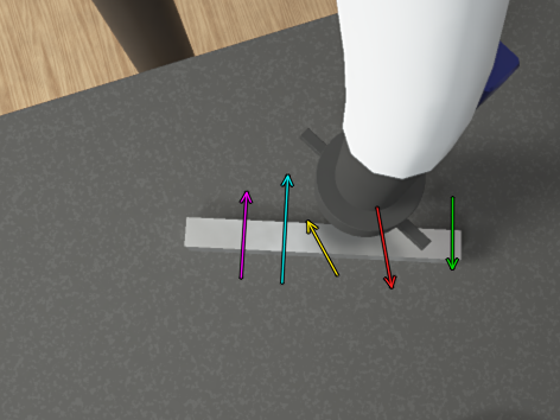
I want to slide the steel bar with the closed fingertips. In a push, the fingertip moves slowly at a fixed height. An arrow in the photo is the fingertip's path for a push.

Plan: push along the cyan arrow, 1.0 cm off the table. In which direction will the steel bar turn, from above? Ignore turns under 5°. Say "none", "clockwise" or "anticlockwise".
clockwise

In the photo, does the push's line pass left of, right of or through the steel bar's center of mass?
Left of it

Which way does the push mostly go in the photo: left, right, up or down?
up

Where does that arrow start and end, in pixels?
From [282, 283] to [287, 175]
